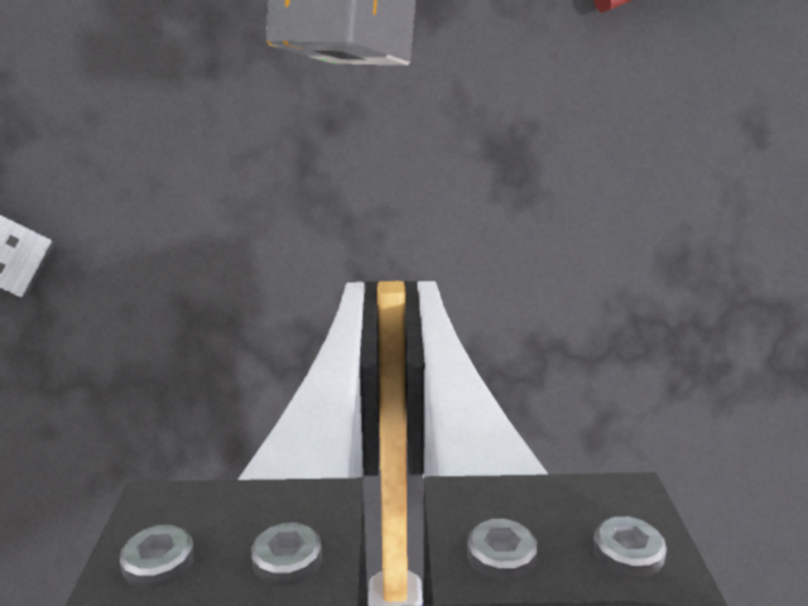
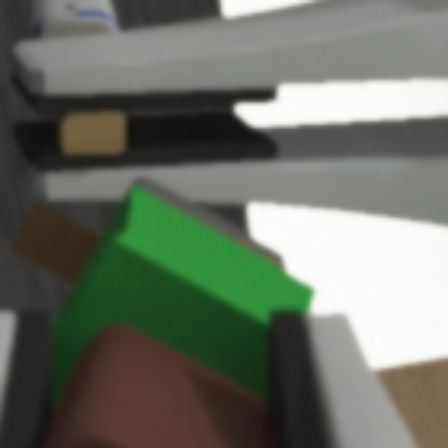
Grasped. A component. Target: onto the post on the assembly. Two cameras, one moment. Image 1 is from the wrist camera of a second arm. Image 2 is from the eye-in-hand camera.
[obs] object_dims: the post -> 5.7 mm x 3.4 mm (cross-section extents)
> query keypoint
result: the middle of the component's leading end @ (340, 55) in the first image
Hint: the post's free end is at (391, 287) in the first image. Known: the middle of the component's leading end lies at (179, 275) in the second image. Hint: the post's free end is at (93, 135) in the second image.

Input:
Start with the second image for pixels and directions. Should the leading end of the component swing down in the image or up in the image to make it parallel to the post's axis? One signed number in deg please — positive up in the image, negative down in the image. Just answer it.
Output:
6

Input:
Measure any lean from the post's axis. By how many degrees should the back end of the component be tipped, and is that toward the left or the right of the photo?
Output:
6°, toward the right.

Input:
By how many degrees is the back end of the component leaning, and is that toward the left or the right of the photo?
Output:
6°, toward the left.

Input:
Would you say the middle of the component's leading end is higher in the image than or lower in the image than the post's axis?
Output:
Lower

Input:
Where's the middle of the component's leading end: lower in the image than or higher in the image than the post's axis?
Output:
Lower

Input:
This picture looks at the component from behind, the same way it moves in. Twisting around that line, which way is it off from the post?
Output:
Clockwise.

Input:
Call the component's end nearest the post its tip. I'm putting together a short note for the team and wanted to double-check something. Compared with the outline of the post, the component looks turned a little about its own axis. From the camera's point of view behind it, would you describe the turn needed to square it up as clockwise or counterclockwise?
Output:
Counterclockwise

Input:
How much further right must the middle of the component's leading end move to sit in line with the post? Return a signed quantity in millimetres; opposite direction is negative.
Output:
-5.5

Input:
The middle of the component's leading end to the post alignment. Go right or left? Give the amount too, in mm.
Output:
Left, 5.5 mm
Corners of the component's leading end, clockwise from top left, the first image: (262, 43), (350, 45), (412, 66), (332, 63)
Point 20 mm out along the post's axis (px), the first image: (388, 127)
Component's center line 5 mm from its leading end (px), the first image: (343, 7)
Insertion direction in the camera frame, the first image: [0.01, 0.96, 0.29]
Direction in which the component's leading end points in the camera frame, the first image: [-0.09, 0.98, 0.19]
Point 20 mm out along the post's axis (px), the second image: (103, 186)
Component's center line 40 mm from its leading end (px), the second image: (166, 405)
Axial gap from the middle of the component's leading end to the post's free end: 28.0 mm
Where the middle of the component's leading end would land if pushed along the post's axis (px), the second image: (154, 190)
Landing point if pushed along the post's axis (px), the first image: (348, 299)

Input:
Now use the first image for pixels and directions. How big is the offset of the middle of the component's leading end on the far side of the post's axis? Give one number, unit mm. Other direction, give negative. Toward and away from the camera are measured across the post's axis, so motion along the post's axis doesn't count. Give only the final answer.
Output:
-5.3
